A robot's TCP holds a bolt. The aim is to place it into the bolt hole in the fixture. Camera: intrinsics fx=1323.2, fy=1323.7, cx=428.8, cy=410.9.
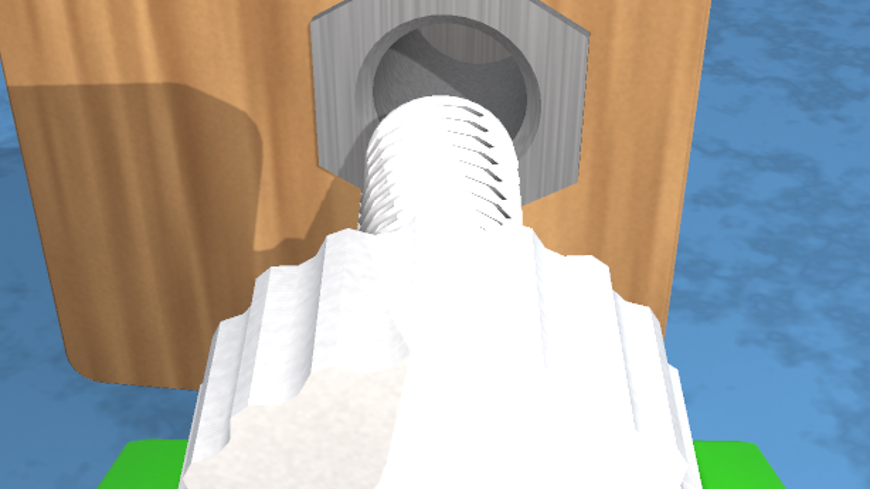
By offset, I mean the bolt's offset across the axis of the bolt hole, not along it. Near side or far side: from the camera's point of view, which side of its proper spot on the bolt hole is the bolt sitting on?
Far side
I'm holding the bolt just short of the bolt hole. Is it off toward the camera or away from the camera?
It's off away from the camera.
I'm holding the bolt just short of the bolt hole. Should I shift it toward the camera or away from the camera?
I should shift it toward the camera.
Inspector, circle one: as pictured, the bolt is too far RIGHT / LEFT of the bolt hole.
Right
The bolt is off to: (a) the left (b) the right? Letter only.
b
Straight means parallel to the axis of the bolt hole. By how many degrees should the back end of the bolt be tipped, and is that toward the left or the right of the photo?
8°, toward the left.
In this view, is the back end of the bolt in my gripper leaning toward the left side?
No
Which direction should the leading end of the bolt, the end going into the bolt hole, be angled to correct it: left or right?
right
